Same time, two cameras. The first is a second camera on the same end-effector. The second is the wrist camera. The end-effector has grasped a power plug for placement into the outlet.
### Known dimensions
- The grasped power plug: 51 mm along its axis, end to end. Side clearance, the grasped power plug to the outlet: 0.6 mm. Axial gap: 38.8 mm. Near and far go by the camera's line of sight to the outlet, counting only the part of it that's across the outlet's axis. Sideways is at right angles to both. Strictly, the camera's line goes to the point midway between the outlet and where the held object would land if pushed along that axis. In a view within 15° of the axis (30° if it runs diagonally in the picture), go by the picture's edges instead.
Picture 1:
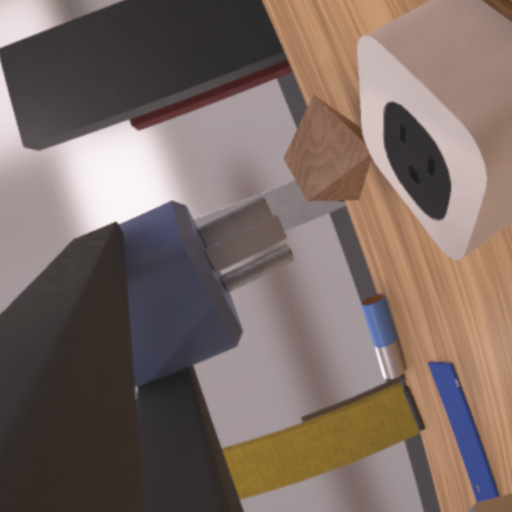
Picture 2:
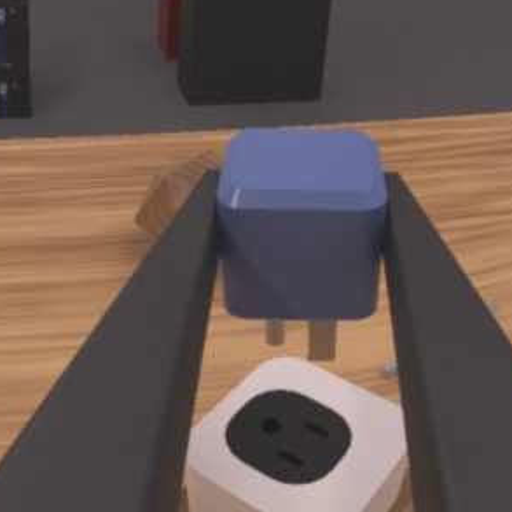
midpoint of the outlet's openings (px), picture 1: [414, 162]
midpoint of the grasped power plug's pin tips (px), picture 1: [282, 232]
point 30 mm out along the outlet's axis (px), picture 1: [314, 218]
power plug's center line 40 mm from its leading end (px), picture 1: [132, 301]
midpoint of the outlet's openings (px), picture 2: [288, 434]
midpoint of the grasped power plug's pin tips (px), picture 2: [299, 341]
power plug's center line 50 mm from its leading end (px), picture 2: [302, 163]
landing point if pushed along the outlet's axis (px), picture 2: [292, 437]
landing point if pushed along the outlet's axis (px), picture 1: [415, 160]
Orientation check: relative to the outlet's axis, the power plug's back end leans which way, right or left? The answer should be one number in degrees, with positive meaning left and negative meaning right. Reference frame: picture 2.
2
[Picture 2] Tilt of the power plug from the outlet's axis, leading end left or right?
right
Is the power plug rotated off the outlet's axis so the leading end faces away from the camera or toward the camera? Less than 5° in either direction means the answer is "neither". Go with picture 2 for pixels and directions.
neither
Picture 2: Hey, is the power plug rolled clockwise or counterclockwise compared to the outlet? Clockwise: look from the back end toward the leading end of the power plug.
counterclockwise
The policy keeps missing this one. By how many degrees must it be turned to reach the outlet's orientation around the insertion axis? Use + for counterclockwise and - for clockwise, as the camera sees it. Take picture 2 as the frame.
-33°
